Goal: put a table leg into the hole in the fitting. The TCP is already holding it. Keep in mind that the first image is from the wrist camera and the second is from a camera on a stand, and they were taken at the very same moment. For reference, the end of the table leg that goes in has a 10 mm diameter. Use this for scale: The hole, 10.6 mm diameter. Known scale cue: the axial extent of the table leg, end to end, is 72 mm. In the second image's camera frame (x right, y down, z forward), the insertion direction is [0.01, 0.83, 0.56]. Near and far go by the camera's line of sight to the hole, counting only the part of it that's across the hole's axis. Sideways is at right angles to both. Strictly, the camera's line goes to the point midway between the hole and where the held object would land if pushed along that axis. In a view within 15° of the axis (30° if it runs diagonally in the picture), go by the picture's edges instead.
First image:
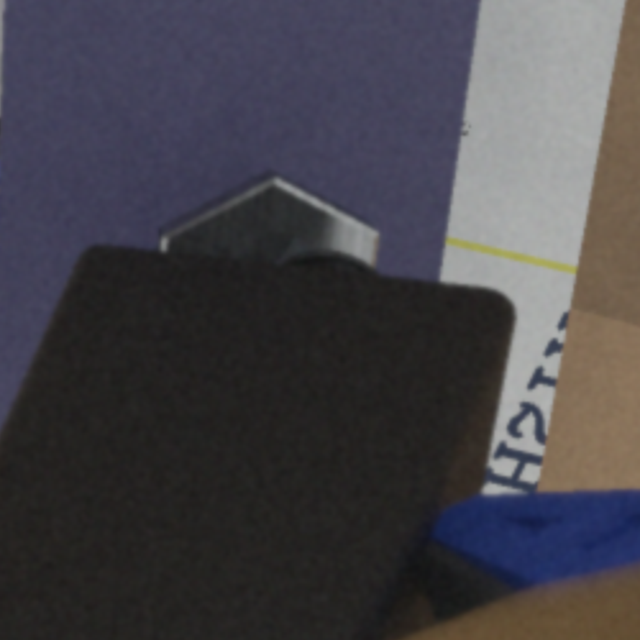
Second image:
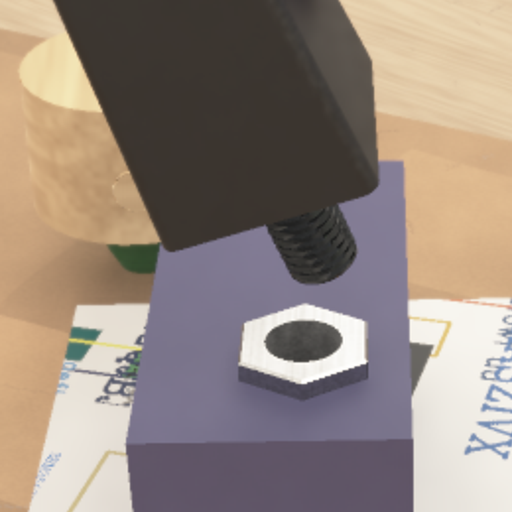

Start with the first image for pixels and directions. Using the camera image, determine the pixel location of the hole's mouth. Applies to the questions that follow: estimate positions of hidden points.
(264, 291)
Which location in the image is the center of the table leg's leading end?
(326, 301)
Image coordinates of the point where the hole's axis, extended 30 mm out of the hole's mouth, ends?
(317, 427)
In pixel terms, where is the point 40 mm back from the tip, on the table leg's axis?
(195, 603)
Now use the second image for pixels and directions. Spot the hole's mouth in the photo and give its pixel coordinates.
(303, 340)
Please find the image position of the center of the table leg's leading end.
(324, 260)
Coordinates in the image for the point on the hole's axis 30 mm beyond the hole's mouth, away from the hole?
(294, 142)
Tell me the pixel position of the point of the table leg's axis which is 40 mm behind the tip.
(208, 27)
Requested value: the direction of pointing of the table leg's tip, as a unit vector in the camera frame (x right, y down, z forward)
[0.32, 0.66, 0.68]
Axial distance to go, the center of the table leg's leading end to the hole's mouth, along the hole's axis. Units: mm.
11 mm
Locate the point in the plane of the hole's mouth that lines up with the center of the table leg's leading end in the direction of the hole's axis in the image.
(326, 329)
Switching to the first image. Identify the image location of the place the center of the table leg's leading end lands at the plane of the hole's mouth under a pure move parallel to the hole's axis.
(306, 259)
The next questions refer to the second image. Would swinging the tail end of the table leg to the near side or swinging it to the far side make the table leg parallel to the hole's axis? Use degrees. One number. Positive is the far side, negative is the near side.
11
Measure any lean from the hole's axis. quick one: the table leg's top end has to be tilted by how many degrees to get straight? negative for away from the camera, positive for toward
-11°
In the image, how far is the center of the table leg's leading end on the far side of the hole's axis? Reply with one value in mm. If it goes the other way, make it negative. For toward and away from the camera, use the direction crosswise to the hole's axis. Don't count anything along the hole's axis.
3
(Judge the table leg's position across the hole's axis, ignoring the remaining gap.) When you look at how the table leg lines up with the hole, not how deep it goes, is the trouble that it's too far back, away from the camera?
Yes
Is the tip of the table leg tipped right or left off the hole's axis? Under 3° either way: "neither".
right
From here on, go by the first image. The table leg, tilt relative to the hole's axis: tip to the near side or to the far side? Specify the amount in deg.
near side, 3°
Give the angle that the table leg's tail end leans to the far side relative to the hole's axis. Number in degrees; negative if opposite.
3
